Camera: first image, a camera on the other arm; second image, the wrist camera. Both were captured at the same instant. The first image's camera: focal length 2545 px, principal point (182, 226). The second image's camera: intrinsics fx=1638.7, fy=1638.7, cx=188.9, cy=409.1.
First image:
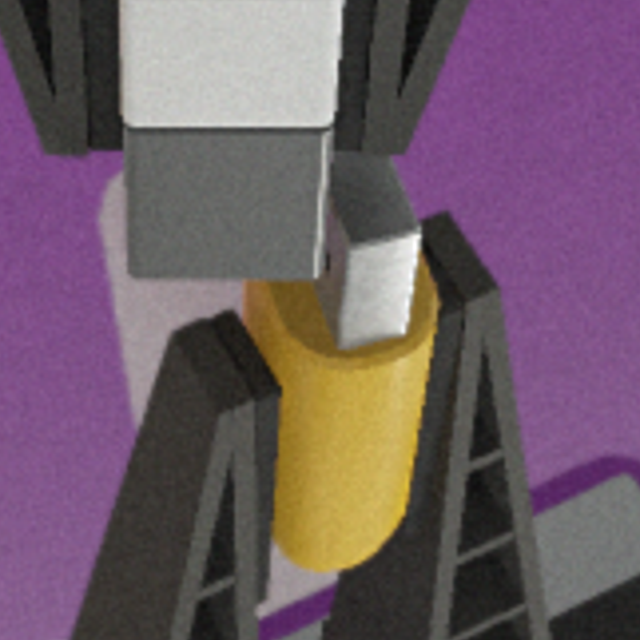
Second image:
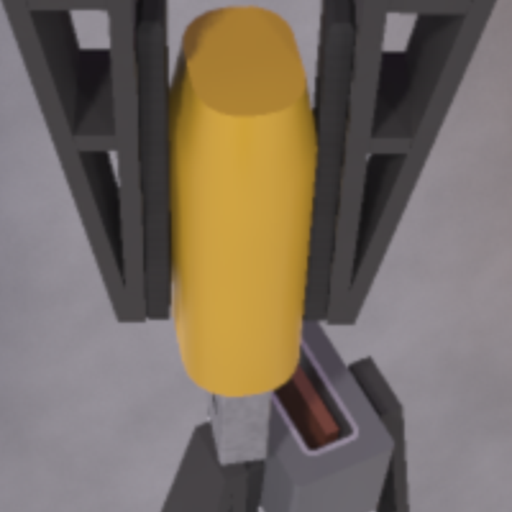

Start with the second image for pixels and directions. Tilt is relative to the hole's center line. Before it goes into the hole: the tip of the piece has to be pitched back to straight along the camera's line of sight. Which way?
Away from the lens

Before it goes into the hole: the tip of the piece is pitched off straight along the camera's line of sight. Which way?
Toward the lens

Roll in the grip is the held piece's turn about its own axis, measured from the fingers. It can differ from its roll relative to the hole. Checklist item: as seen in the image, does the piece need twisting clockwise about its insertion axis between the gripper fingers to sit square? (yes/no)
Yes

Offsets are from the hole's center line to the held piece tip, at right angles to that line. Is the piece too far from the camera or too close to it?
Too close to the camera, by 3.8 mm.

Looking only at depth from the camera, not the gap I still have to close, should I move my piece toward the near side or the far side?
Toward the far side.

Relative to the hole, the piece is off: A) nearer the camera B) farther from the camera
A

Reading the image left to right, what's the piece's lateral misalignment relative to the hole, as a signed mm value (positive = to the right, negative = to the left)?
-6.4 mm

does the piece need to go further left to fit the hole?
no

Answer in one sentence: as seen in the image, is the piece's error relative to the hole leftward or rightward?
Its error is leftward.

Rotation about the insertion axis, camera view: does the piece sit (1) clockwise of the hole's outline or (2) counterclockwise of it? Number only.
1

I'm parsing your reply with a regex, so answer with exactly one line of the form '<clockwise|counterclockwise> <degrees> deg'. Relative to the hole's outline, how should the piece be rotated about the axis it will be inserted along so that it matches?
counterclockwise 16 deg

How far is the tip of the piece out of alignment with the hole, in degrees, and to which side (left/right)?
3 degrees, right

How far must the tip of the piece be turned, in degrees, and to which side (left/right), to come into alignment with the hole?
3 degrees, left

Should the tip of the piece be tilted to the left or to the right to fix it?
The tip should be tilted to the left.
